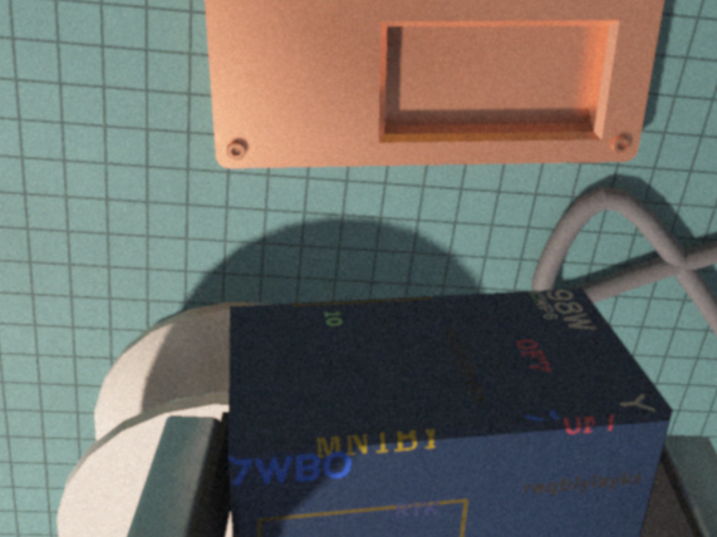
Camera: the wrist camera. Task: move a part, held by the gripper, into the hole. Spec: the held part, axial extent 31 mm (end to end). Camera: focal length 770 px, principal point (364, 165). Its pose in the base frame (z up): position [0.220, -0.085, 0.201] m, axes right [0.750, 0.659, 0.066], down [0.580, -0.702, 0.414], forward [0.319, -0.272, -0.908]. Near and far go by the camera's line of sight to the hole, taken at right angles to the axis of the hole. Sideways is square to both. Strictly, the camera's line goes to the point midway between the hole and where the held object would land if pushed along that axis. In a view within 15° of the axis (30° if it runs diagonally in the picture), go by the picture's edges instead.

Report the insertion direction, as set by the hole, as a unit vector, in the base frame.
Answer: [0.00, 0.00, -1.00]
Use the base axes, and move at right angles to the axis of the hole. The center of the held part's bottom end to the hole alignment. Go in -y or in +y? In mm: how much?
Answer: +y, 37.3 mm
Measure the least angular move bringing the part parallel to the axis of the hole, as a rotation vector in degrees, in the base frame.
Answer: [4, -3, 0]
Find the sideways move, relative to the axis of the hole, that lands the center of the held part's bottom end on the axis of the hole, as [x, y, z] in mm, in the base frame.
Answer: [12.2, 37.3, 0.0]
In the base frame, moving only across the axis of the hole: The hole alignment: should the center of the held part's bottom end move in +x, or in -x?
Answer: +x
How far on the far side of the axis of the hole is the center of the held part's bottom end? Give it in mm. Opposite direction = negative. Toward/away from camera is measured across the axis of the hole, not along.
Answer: 5.6
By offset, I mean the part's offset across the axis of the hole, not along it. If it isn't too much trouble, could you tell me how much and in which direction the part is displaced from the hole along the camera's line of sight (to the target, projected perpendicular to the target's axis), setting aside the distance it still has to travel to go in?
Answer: 5.6 mm away from the camera
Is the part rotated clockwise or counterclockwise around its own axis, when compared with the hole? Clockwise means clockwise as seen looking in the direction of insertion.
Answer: clockwise
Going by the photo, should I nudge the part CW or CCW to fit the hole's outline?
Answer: Nudge it 2° CCW.
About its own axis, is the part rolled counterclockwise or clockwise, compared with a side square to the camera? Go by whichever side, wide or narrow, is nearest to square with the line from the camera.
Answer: clockwise
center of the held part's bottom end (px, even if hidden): (405, 366)
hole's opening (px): (496, 83)
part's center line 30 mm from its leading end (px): (450, 510)
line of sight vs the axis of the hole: 23°
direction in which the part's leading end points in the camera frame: [-0.15, -0.40, 0.90]
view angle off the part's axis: 40°
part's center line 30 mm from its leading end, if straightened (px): (431, 513)
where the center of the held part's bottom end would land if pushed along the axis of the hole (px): (368, 155)
